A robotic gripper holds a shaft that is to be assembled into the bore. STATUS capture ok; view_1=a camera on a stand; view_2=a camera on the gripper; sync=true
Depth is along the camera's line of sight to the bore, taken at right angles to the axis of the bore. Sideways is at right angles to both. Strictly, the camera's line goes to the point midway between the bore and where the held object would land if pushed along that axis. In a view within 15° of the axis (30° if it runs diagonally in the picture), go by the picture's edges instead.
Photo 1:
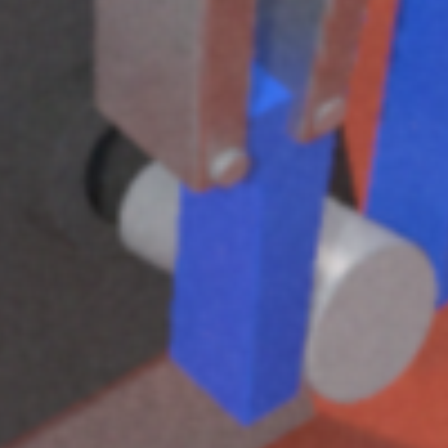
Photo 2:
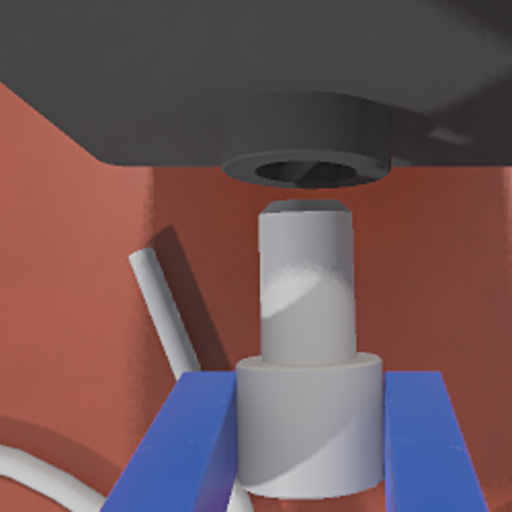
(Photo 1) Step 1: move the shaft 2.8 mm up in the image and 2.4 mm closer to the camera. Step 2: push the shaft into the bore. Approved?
No. Tilt the shaft's rear end 4° up in the image and 6° closer to the camera, pivoting on its leading end. Then make that move, and slide it straight in.
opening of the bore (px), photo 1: (133, 168)
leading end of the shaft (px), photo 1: (154, 199)
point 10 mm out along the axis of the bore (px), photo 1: (178, 188)
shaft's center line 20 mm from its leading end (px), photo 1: (251, 254)
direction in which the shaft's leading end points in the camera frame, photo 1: [-0.79, -0.35, 0.50]
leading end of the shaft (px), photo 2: (305, 201)
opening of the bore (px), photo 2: (306, 172)
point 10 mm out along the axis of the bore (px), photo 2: (305, 234)
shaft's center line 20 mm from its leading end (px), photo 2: (308, 325)
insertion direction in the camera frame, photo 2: [0.00, -0.98, 0.21]
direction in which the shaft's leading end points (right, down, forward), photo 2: [-0.03, -1.00, 0.09]
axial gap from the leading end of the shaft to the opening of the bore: 4.0 mm
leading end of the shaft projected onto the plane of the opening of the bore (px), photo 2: (305, 177)
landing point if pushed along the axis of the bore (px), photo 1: (136, 191)
